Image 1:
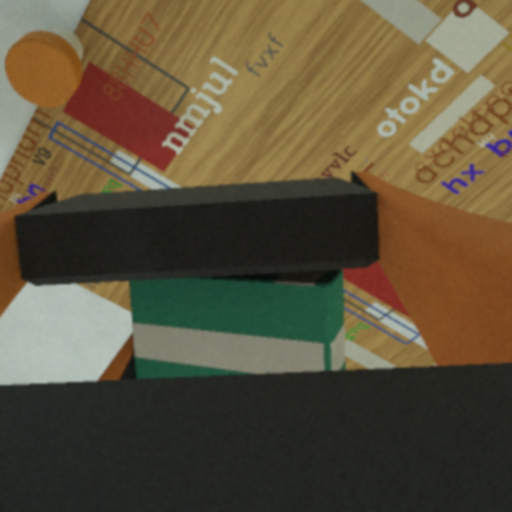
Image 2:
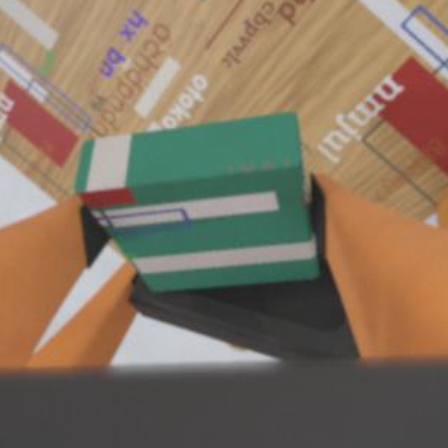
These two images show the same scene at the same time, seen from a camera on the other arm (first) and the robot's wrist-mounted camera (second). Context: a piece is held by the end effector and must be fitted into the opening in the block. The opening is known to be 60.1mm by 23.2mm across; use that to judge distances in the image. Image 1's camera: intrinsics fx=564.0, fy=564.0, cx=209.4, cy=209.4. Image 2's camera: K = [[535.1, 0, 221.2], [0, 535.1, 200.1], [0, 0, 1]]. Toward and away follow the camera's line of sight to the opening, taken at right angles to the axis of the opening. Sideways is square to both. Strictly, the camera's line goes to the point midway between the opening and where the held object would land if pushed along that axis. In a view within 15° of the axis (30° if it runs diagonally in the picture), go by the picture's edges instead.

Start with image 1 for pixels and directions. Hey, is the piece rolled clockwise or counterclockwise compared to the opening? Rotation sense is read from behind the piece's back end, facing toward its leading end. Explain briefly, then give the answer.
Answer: Across its leading end, its midline runs from x=143, y=264 to x=335, y=275
Matched to the opening, that would run from x=129, y=273 to x=336, y=265
So it's rolled about 21° counterclockwise
Answer: counterclockwise
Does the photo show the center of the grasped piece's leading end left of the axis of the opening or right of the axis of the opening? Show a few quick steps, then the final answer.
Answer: Leading end at x=232, y=269, opening at x=200, y=260
Gap along the axis ≈ 3.0 mm
Pushed straight in, it lands at x=231, y=258
Its miss has a component of 30.4 px right
Scale that way ≈ 4.01 px/mm
Offset = 30.4 / 4.01 = 7.6 mm
Answer: right
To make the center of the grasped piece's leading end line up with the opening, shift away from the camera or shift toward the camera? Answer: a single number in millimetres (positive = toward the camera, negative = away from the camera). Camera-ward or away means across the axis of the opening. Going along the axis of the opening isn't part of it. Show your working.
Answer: Image 1: leading end at x=232, y=269, opening at x=200, y=260
Image 2: leading end at x=232, y=262, opening at x=255, y=274
Let g be the gap along the axis, d the offset away from image 1's camera, and s the offset to the right in image 1
s ≈ 7.6 mm
In image 1 it looks 2.9 mm out along the axis: 0.98 g - 0.2 d + 0.01 s = 2.9
In image 2 it looks 6.3 mm out along the axis: 0.45 g + 0.63 d + 0.63 s = 6.3
Solving: g = 2.9 mm, d = 0.3 mm
Answer: 0.3
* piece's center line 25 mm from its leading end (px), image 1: x=236, y=364
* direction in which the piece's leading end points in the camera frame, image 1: [-0.05, -0.99, -0.14]
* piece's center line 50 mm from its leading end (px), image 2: x=191, y=168
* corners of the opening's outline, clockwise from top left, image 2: x=186, y=223, x=360, y=264, x=340, y=336, x=158, y=283
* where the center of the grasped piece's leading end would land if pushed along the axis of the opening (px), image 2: x=234, y=266
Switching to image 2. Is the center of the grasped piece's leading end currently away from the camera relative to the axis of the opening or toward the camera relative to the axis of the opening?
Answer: away
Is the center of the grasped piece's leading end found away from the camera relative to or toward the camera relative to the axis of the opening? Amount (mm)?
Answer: away, 5.7 mm
